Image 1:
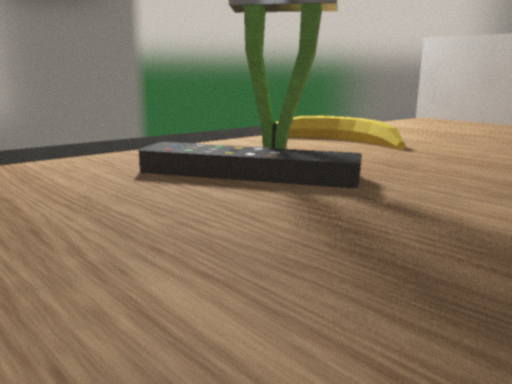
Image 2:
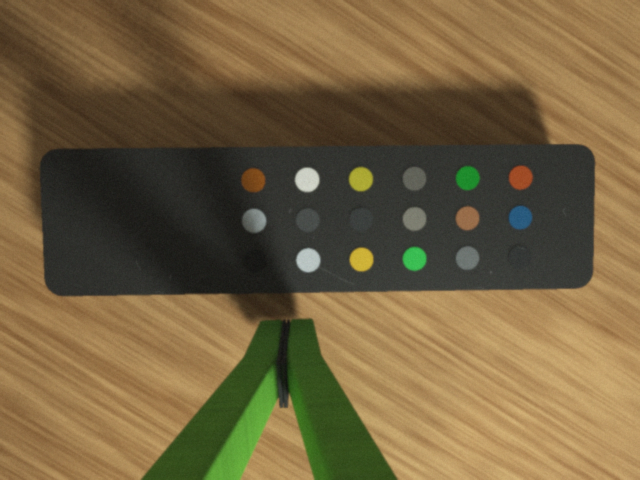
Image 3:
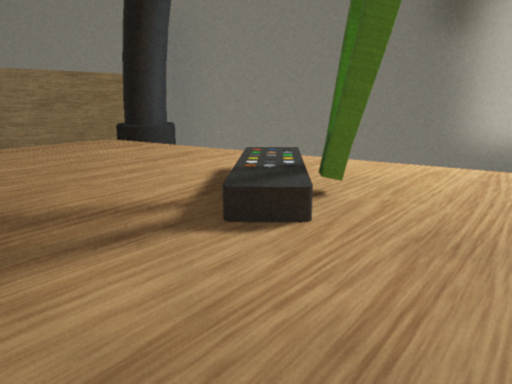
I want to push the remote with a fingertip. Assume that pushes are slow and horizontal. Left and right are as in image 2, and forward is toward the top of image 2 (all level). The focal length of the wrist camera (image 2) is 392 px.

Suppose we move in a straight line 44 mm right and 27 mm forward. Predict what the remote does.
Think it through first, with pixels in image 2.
The push goes from [287, 338] to [424, 255].
In image 2, it goes mostly right.
The center of mass is at [320, 220].
The push's line passes below the center of mass.
Pushing right, below the center of mass, turns it counterclockwise.
Answer: It slides, and turns counterclockwise by about 10° (seen from above).
